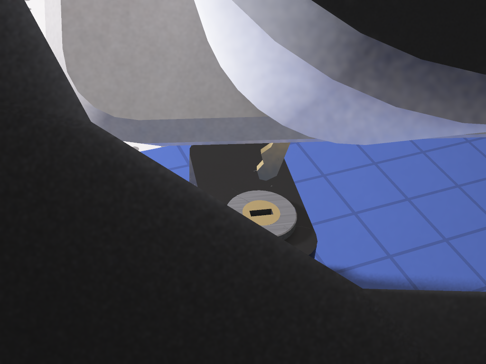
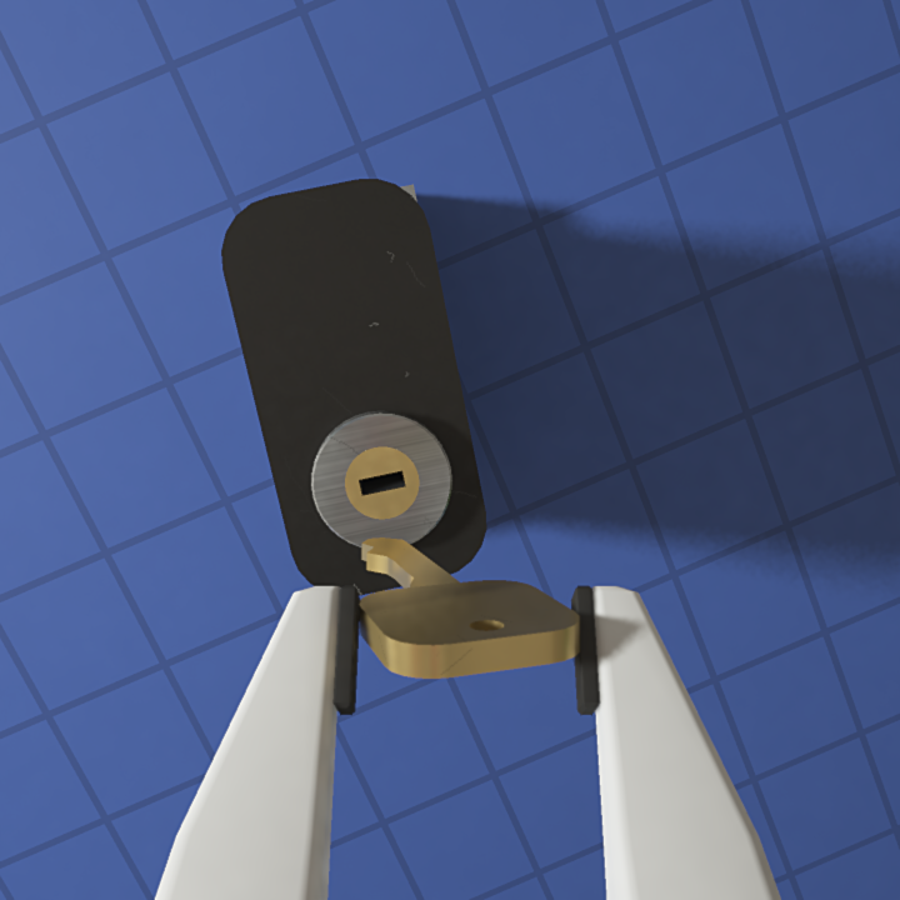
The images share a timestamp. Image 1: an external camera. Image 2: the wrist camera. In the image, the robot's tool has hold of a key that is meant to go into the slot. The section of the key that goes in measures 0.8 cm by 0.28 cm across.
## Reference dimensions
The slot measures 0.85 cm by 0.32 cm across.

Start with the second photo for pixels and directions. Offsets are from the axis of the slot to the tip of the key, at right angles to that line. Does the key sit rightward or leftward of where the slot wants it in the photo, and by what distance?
Leftward, 1 mm
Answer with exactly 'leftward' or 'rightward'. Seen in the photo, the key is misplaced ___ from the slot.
leftward
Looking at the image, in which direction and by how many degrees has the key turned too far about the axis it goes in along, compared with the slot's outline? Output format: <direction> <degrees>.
clockwise 11
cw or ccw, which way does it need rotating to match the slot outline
ccw
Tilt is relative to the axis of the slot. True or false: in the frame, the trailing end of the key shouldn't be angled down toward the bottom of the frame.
False
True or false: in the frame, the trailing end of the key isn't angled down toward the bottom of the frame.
True
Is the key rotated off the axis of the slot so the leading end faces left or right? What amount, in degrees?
left, 14°
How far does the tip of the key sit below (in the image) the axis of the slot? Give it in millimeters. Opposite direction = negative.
6
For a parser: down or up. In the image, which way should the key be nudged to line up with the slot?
up
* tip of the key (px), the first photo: (262, 177)
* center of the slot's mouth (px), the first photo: (261, 212)
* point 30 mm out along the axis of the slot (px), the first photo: (267, 147)
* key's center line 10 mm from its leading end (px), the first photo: (271, 154)
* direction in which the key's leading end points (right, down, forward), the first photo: [-0.30, 0.78, 0.55]
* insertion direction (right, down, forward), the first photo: [-0.06, 0.77, 0.63]
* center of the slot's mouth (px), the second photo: (382, 483)
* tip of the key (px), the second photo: (375, 546)
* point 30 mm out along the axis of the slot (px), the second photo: (383, 524)
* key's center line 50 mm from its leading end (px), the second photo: (478, 634)
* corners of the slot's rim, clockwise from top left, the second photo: (358, 479), (402, 470), (405, 486), (362, 495)
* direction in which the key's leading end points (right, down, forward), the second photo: [-0.32, -0.11, 0.94]
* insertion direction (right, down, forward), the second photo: [-0.08, -0.18, 0.98]
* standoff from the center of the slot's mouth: 21 mm
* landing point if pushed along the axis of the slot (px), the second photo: (375, 514)
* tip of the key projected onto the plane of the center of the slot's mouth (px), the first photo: (258, 223)
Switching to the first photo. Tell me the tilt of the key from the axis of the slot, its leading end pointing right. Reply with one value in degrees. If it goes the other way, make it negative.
-14
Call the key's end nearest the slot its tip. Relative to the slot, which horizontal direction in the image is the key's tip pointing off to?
Left
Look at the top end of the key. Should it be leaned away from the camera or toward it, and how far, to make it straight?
Toward the camera, 5 degrees
